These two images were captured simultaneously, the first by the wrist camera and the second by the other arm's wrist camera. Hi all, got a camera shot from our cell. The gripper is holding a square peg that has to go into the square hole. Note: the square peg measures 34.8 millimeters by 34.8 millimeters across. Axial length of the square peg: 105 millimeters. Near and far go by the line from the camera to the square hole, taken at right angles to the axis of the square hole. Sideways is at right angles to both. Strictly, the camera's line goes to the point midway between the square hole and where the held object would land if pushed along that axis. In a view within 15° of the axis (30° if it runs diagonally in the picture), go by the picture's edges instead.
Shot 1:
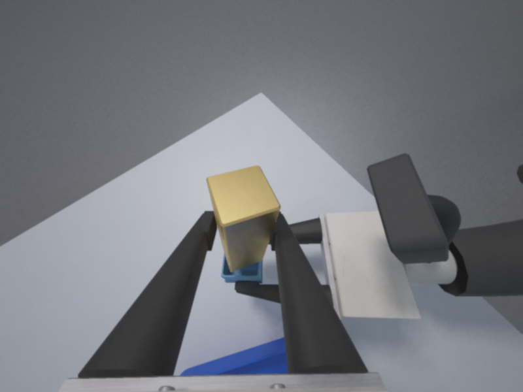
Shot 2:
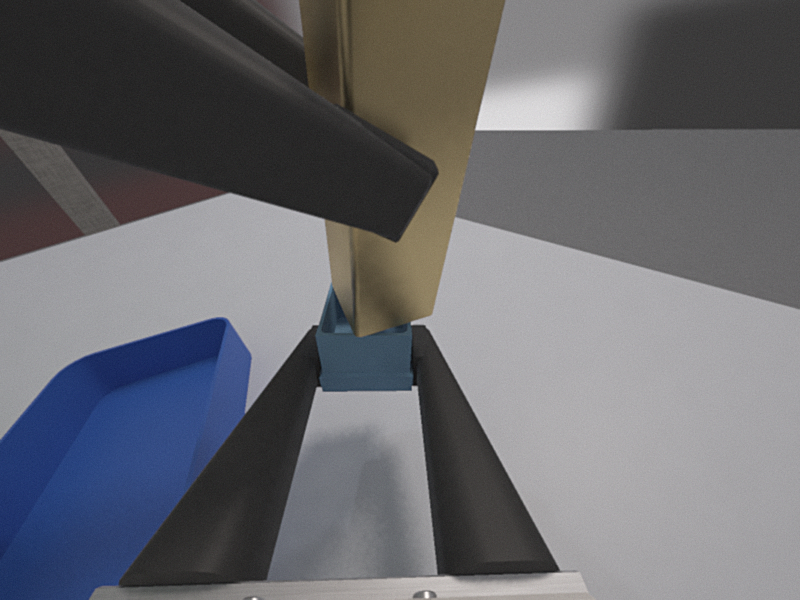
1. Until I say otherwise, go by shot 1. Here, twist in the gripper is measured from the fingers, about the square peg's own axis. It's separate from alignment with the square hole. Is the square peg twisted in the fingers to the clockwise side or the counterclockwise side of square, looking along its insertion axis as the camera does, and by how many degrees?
the counterclockwise side, 22 degrees

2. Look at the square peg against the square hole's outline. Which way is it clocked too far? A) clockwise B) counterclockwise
B

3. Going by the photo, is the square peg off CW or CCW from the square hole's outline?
It's off 23° CCW.

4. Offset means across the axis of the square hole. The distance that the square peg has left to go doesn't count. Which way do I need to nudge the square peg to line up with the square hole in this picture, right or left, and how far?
Left, 3.8 mm

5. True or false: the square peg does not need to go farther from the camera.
True

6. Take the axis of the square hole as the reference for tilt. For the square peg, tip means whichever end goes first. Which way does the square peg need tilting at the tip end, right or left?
Right

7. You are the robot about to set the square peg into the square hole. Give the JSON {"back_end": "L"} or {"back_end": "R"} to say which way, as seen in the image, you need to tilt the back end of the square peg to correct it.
{"back_end": "L"}

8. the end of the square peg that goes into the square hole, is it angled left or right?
left
